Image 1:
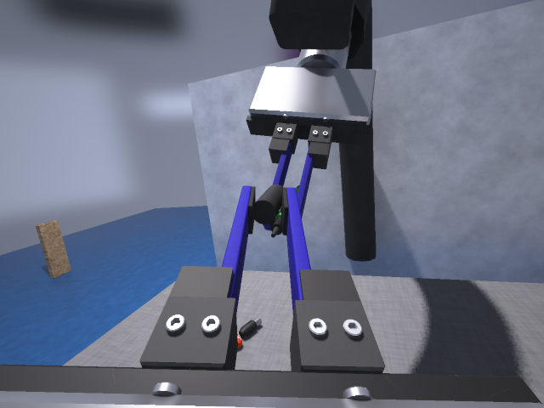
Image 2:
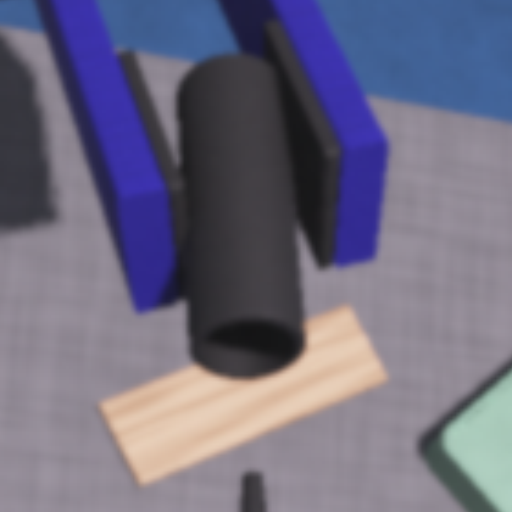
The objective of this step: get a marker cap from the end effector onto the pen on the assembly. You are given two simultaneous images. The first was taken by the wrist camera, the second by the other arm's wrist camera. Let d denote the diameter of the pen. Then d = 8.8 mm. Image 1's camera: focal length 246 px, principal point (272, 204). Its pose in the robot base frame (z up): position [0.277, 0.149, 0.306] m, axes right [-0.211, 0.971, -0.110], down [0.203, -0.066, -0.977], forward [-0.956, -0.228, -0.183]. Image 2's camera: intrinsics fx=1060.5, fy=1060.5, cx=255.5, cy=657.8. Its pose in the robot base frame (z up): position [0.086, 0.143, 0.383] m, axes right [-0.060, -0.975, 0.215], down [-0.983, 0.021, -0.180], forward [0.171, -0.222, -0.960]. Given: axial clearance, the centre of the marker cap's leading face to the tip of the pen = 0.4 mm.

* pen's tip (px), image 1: (272, 235)
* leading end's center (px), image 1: (276, 194)
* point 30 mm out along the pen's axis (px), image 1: (257, 260)
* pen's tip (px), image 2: (252, 475)
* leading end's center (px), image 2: (247, 350)
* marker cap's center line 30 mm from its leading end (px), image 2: (231, 111)
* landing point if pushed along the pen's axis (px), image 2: (248, 353)
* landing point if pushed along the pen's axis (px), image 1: (276, 194)
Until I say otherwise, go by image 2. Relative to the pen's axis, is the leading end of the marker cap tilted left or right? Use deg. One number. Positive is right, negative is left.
3
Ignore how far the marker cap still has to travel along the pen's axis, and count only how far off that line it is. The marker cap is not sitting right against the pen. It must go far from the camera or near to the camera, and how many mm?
Far from the camera, by 27.8 mm.
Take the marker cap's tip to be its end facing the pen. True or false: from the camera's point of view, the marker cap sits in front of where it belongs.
True
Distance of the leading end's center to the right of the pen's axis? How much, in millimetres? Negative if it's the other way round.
-0.3
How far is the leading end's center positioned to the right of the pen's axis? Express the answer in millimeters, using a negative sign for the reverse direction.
-0.3
